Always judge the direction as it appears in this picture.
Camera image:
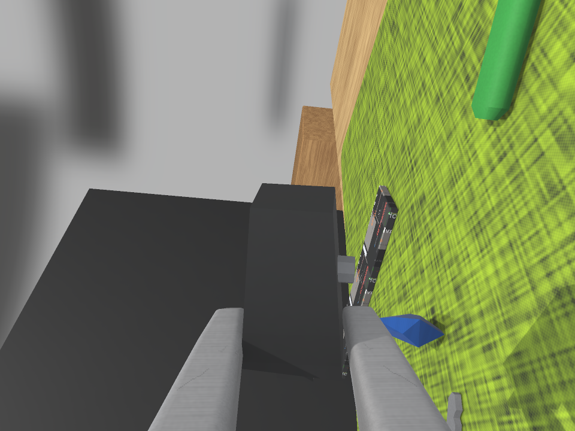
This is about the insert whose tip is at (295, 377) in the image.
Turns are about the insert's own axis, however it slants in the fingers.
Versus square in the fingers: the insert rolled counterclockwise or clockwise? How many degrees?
9° clockwise

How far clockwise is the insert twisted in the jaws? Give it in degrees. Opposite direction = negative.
9
